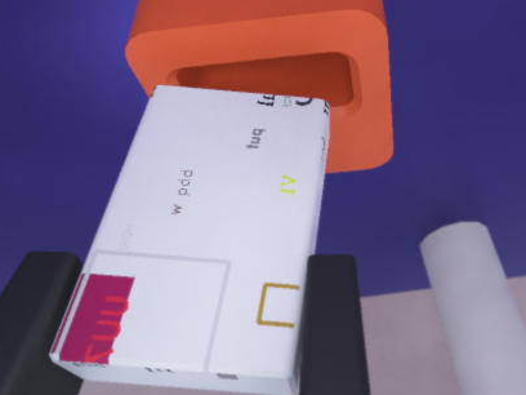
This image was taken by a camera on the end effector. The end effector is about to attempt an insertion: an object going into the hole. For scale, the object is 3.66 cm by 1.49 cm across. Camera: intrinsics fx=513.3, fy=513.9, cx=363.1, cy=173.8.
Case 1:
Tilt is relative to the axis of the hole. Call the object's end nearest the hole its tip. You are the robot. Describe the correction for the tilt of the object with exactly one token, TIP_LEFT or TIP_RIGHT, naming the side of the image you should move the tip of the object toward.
TIP_LEFT

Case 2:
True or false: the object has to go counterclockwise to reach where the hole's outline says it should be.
True.

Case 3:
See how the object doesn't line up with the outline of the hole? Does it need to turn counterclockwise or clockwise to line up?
counterclockwise

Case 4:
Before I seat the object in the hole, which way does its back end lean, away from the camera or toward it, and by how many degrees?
Away from the camera, by 2.0 degrees.

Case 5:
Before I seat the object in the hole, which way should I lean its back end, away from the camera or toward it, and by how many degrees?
Toward the camera, by 2.0 degrees.

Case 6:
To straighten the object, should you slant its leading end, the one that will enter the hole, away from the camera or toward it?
away

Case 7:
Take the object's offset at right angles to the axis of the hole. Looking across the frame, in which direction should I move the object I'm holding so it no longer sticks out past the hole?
To the right.

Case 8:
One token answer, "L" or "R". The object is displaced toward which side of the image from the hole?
L

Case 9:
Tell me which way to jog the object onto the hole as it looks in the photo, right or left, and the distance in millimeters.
Right, 4.7 millimeters

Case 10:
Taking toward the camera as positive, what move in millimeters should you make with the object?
-3.9 mm

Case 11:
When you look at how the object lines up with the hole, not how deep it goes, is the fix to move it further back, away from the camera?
Yes

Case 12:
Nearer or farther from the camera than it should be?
nearer
